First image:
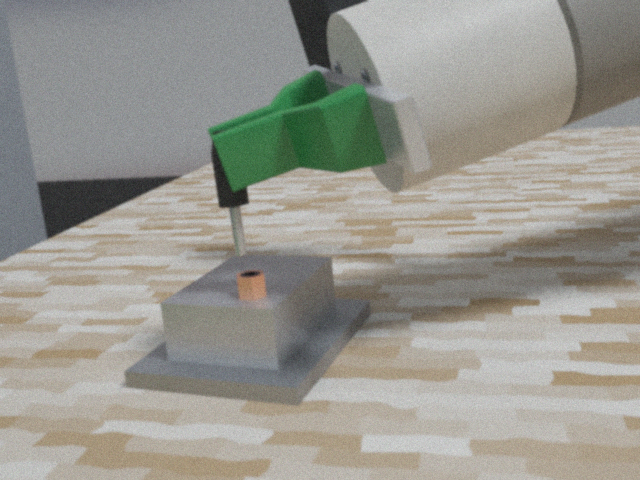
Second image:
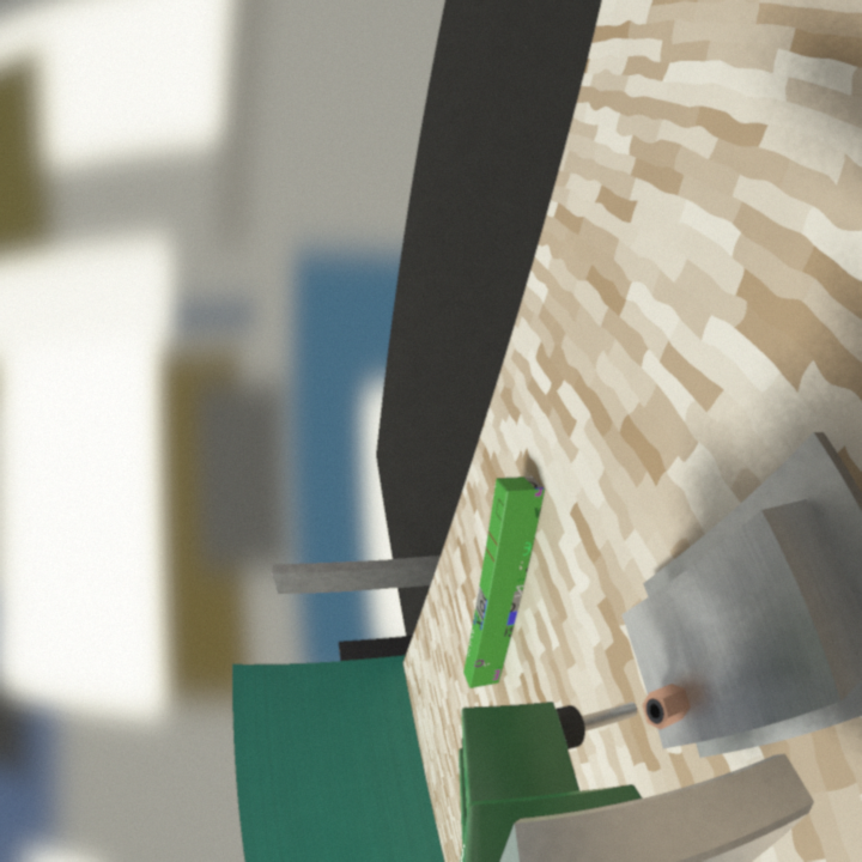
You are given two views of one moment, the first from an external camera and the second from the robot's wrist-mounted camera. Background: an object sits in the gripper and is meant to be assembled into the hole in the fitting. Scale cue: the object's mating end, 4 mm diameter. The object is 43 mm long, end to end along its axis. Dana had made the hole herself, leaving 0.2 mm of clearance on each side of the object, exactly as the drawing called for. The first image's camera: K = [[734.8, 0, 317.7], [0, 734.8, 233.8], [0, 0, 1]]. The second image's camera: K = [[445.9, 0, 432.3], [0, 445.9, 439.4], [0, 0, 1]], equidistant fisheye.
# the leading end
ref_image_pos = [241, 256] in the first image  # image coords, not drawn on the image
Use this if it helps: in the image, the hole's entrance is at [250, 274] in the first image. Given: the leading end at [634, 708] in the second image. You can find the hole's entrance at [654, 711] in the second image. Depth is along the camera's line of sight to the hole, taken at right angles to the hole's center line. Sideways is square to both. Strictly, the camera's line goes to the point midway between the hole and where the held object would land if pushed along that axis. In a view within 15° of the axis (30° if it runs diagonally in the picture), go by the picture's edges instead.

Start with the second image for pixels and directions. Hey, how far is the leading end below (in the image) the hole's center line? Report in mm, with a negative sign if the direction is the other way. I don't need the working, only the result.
-2.7
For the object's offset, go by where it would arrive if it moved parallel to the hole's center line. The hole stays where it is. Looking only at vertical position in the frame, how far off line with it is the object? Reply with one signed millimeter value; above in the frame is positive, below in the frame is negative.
+2.7 mm
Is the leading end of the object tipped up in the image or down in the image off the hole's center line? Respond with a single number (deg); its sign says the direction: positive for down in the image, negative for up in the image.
+3
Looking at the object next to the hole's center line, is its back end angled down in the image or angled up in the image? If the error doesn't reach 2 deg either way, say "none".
up
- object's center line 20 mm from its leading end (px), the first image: [233, 199]
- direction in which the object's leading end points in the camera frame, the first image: [0.12, 0.97, 0.20]
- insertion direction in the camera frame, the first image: [0.08, 0.96, 0.25]
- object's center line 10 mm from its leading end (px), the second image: [601, 718]
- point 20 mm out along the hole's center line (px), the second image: [589, 736]
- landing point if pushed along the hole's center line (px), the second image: [653, 701]
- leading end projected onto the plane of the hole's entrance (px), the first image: [243, 273]
